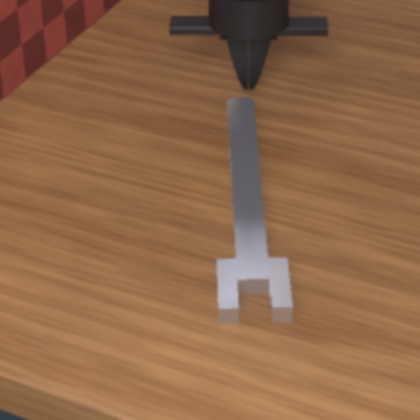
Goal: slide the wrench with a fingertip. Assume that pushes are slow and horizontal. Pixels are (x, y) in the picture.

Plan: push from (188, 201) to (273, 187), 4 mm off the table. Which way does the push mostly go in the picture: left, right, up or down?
right

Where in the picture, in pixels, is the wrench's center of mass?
(247, 205)

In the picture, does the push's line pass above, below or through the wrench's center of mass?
Above it

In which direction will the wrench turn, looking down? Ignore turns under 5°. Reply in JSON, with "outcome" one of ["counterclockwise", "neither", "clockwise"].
{"outcome": "clockwise"}
